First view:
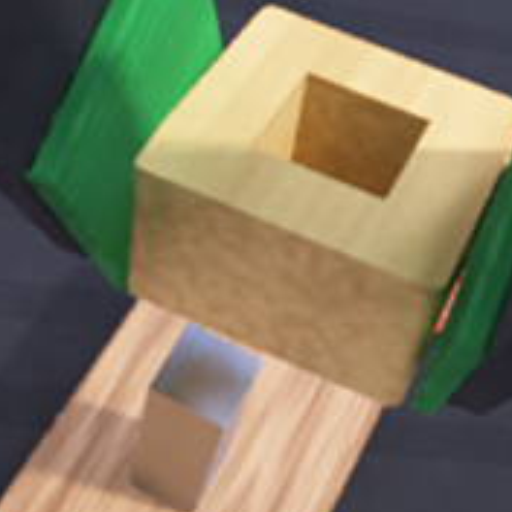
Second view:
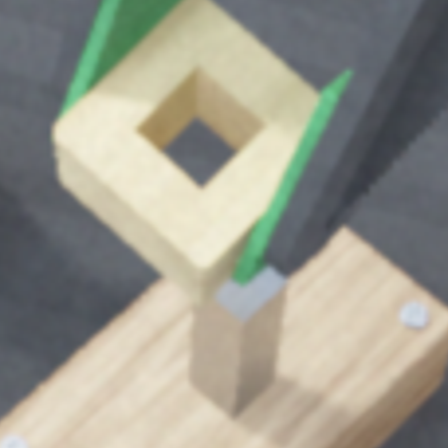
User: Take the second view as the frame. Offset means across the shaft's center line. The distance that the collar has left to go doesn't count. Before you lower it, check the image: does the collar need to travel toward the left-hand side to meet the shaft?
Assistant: No
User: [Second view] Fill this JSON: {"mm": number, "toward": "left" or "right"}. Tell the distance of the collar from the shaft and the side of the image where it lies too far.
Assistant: {"mm": 7.3, "toward": "left"}
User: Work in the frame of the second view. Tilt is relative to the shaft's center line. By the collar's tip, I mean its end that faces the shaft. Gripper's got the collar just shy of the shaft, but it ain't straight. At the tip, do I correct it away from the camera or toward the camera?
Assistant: Toward
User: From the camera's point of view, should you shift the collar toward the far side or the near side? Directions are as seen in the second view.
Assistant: The near side
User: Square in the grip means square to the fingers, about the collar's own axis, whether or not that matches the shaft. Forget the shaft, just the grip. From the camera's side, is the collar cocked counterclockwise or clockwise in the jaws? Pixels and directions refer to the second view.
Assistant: clockwise
